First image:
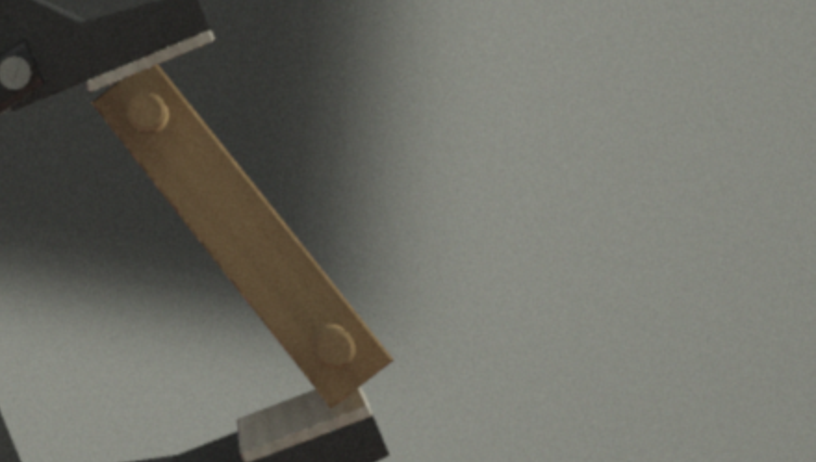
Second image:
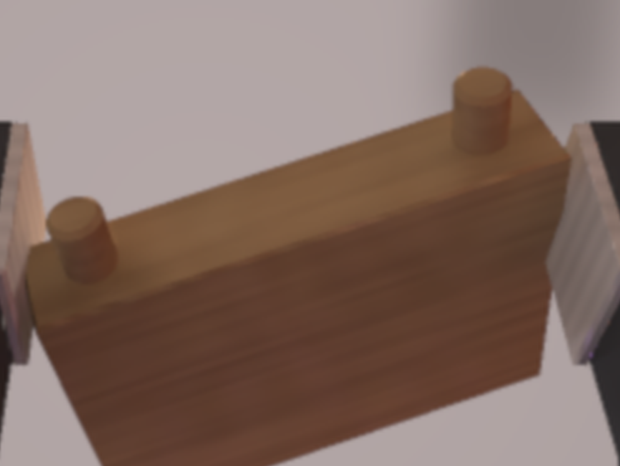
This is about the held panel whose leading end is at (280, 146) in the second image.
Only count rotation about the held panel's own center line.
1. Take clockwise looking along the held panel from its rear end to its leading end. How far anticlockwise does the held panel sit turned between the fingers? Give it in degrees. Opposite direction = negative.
-15.8
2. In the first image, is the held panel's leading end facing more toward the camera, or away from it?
Toward
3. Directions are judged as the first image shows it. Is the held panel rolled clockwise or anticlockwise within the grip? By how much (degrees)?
Anticlockwise, 15.8°
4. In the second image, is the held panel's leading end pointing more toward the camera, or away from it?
Toward
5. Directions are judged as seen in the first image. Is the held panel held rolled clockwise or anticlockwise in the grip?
Anticlockwise
